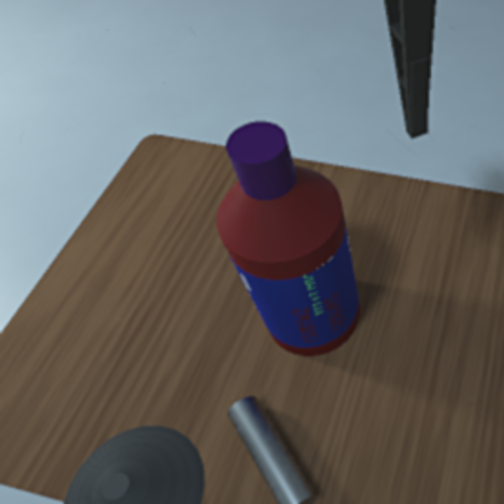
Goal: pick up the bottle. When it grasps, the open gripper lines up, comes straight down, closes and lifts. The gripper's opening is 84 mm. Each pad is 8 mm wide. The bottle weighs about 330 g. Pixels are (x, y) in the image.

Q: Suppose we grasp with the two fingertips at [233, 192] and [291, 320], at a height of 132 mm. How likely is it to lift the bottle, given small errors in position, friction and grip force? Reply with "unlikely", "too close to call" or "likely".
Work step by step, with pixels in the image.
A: Way in: a finger hits the bottle at [238, 184].
Answer: unlikely
